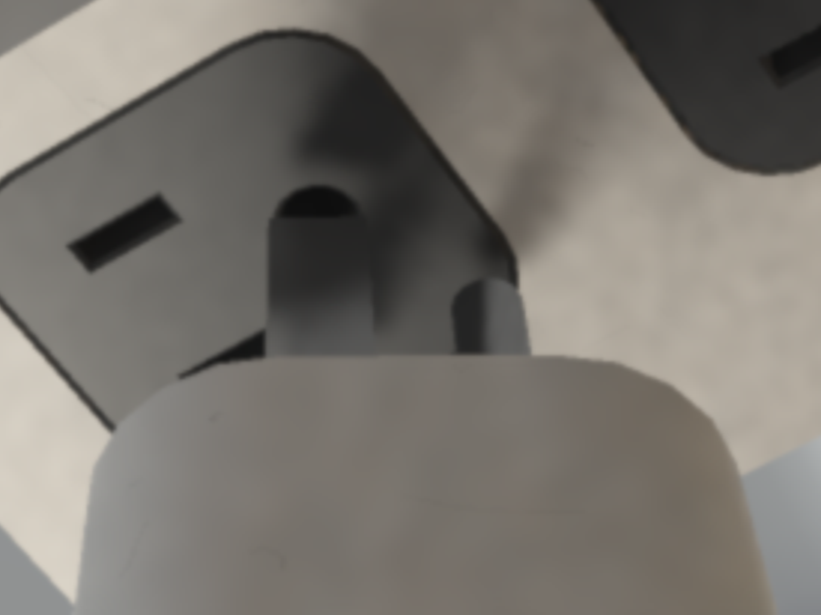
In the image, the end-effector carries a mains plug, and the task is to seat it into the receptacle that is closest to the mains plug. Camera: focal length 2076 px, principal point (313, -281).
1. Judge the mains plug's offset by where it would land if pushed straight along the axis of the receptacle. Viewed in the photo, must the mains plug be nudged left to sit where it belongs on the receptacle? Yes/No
Yes
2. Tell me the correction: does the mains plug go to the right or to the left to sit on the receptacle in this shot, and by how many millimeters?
To the left, 10.0 millimeters
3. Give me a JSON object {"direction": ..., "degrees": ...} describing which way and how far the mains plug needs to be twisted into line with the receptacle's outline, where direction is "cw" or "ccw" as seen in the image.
{"direction": "ccw", "degrees": 34}
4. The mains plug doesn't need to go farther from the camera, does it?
No, it doesn't.
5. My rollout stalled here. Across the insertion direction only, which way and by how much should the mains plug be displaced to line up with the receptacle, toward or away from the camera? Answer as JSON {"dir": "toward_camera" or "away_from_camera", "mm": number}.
{"dir": "toward_camera", "mm": 1.4}
